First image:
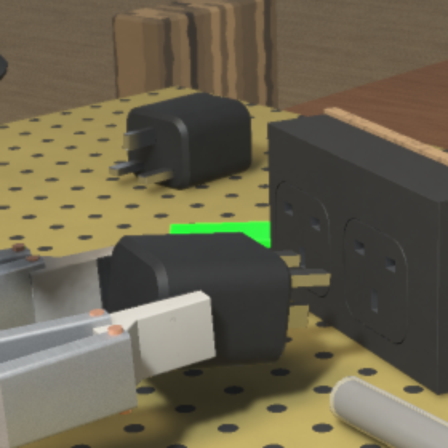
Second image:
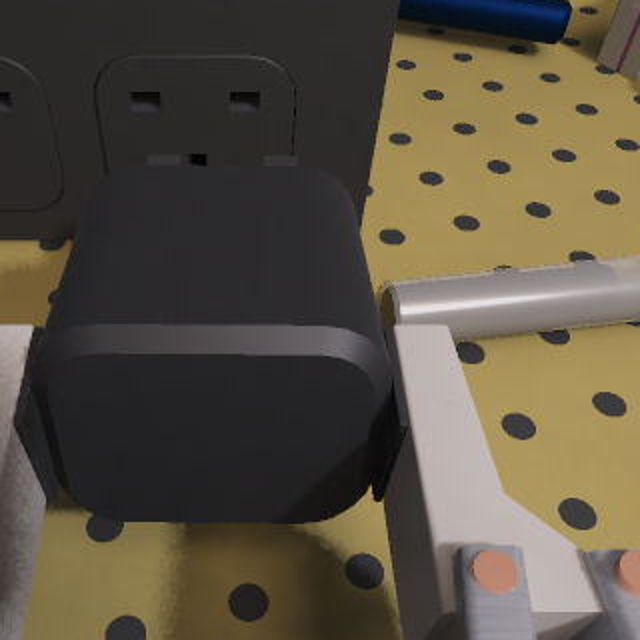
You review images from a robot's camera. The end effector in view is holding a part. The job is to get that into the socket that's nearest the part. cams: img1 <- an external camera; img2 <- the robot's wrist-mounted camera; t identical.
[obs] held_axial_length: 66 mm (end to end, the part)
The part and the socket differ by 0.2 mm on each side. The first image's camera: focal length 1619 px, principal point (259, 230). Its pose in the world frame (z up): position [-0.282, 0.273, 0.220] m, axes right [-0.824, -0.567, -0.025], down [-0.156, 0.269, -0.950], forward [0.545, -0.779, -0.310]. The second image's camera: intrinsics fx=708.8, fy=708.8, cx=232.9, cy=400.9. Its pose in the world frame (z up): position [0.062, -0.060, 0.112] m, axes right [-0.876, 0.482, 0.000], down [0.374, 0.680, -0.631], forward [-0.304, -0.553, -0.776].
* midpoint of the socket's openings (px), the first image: (374, 280)
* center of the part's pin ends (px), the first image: (308, 293)
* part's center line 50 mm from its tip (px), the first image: (176, 300)
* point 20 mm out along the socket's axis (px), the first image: (325, 290)
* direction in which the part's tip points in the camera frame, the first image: [0.89, -0.03, 0.45]
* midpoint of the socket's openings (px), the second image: (196, 141)
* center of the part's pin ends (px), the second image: (223, 209)
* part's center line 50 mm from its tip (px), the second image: (215, 371)
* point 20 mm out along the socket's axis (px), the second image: (193, 191)
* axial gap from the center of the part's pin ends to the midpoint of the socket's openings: 30.1 mm
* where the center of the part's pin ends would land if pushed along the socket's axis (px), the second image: (224, 129)
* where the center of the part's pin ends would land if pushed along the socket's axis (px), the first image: (383, 278)
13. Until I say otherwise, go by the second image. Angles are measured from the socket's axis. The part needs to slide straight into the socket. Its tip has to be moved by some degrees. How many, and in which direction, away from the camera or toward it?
8 degrees, toward the camera.
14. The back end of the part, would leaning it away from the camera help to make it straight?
Yes
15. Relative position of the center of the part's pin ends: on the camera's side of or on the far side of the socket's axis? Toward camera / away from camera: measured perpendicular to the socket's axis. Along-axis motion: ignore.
camera's side
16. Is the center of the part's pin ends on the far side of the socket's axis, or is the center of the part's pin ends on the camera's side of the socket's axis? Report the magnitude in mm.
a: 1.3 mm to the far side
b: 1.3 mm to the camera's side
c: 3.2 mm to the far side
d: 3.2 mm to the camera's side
d
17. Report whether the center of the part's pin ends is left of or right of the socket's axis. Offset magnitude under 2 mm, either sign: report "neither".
right
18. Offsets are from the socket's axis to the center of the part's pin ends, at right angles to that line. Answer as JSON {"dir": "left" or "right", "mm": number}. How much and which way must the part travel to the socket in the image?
{"dir": "left", "mm": 6.2}
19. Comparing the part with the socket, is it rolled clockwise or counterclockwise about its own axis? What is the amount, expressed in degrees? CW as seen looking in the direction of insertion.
0 degrees
